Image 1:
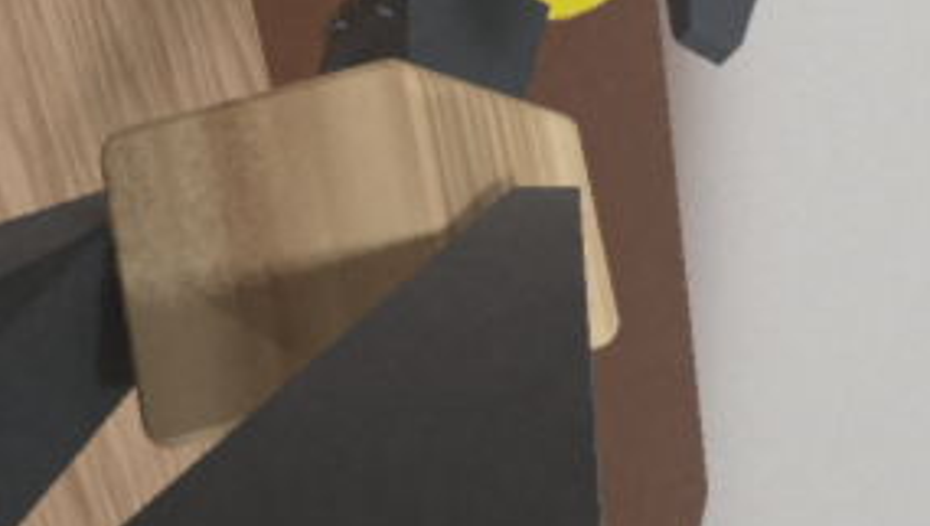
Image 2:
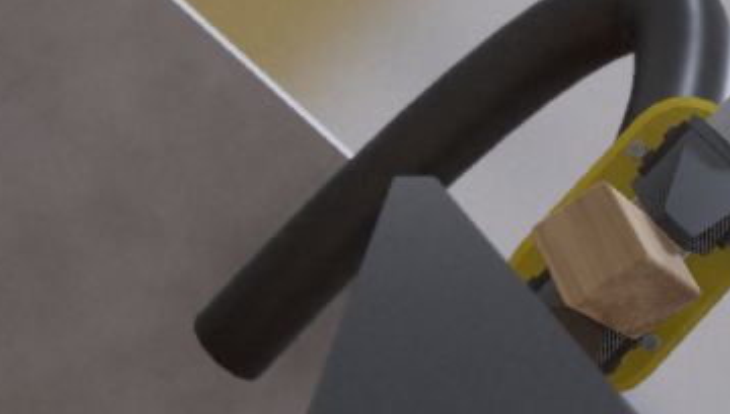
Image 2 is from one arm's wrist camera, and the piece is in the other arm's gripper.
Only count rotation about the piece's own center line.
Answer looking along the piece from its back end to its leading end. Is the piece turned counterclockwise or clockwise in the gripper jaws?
counterclockwise
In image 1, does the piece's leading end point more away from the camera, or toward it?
away
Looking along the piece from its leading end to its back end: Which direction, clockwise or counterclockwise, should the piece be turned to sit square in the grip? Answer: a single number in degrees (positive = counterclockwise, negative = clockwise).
15
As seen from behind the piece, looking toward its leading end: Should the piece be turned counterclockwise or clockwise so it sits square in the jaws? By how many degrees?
15° clockwise
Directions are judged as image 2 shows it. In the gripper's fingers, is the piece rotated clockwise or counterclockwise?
clockwise
